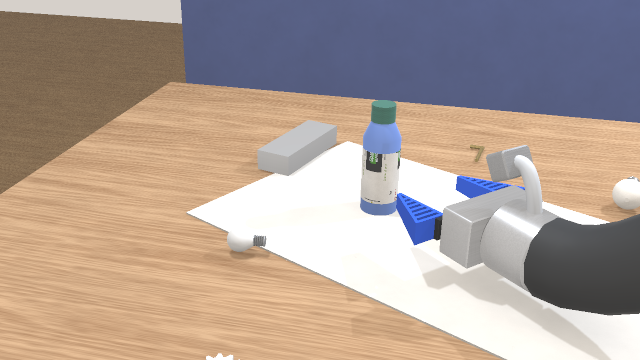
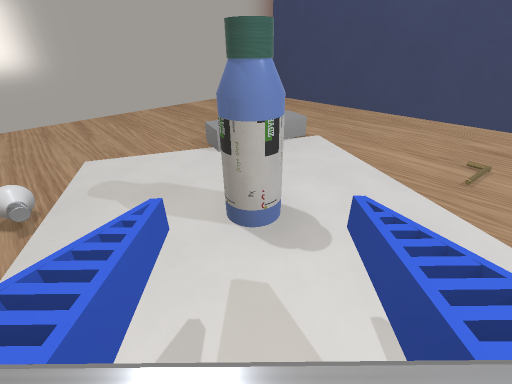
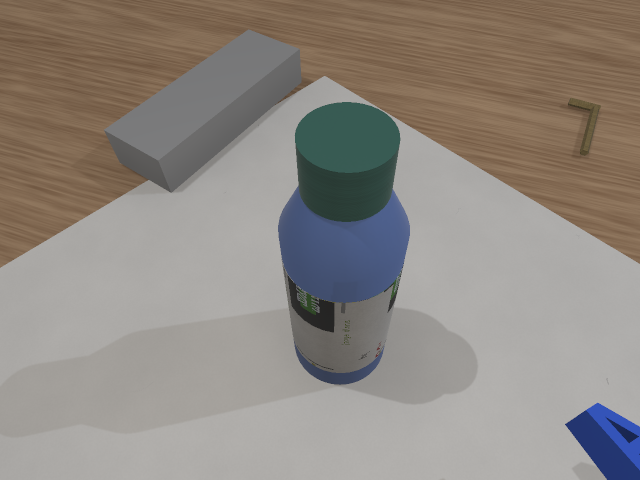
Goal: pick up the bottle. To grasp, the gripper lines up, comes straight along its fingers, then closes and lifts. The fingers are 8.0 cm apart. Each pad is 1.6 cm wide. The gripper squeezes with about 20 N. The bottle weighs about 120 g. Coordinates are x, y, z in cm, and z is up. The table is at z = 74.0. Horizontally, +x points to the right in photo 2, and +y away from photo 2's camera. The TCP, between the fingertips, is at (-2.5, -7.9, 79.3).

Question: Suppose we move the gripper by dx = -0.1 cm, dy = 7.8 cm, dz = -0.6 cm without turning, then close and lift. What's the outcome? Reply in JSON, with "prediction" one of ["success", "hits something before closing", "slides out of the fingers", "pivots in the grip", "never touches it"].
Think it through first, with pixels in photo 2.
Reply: Open fingertips: (199, 158) and (312, 156)
Their height above the table: 4.7 cm
Way in: clear.
The fingers overlap it by 1.9 cm from their tips.
Width at the pads: 4.2 cm
Once gripped, the pads press on it about 10° from head-on.
Weight: about 120 g
Center of mass: (251, 143)
The pads can hold that.
Answer: {"prediction": "success"}
